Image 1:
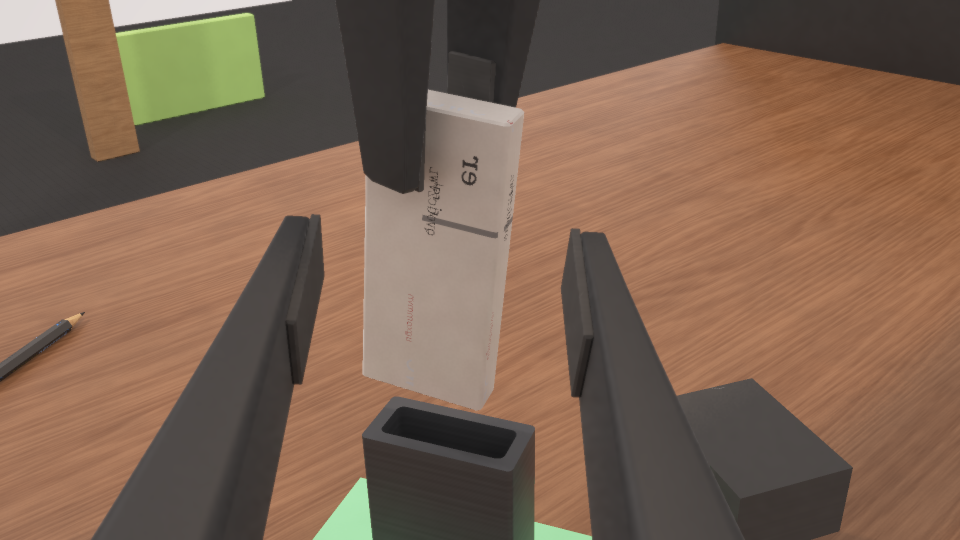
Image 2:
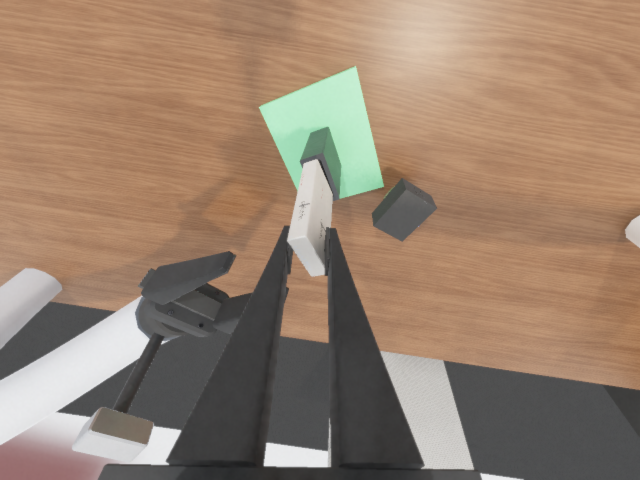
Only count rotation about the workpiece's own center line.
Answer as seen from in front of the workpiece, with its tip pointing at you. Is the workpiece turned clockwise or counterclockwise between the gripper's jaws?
Clockwise
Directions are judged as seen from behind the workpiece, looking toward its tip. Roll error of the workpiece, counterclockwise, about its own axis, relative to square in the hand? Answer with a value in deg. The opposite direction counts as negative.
25
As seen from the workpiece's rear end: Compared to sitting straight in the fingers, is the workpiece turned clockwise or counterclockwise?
Counterclockwise
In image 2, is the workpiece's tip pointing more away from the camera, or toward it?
Away
